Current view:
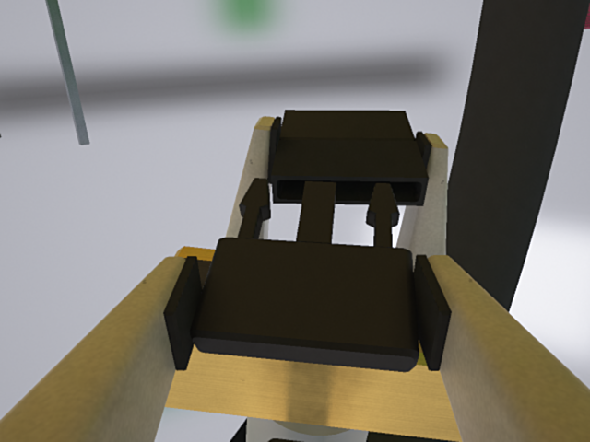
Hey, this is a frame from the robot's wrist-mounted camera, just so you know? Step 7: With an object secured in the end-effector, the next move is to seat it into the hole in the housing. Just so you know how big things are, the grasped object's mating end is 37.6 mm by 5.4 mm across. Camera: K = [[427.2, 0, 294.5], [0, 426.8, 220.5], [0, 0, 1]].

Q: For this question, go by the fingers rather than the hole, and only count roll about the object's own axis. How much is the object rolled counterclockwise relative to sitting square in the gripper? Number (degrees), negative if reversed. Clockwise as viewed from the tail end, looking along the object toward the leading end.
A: 2

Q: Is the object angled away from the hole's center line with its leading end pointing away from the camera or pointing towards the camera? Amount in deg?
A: 10° towards

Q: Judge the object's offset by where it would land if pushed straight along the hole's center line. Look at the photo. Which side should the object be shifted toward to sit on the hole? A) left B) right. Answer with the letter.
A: B

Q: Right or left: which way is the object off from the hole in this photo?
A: It's off to the left.

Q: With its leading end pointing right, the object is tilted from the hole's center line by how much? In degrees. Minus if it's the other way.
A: 4

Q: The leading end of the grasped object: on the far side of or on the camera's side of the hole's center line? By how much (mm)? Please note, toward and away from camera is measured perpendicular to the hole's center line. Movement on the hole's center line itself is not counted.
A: 5.5 mm to the camera's side
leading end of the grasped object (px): [320, 188]
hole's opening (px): [348, 191]
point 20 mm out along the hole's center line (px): [351, 238]
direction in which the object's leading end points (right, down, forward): [0.13, -0.74, 0.66]
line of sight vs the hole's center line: 33°
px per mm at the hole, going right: 3.7
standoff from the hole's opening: 7.0 mm
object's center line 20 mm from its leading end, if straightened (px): [319, 239]
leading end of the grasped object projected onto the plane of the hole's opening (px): [321, 174]
